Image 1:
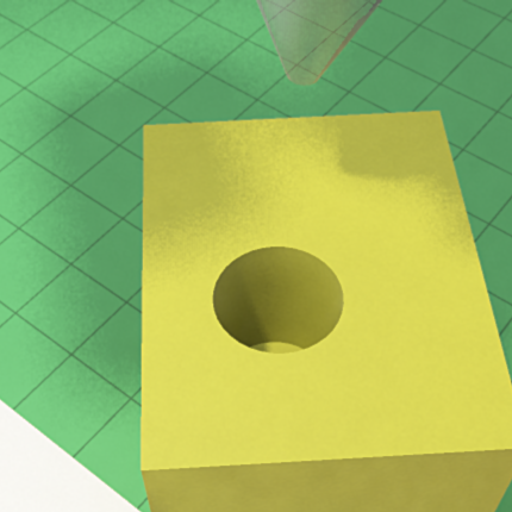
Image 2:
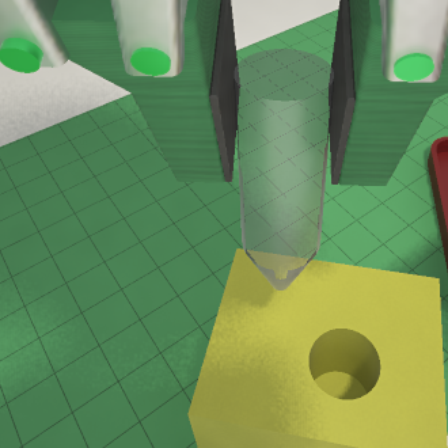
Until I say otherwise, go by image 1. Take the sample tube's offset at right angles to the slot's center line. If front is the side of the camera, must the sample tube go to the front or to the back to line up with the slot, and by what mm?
To the front, 18.1 mm.

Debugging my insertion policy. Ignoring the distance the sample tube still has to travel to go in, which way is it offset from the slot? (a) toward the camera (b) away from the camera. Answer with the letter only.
b

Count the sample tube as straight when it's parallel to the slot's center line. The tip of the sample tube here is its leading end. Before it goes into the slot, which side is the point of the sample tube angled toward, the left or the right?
It's angled toward the left.

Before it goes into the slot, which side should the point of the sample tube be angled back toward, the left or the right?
It should be angled back toward the right.

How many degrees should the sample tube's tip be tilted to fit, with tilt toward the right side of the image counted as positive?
4°

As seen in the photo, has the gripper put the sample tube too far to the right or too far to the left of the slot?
It has put it too far to the right.
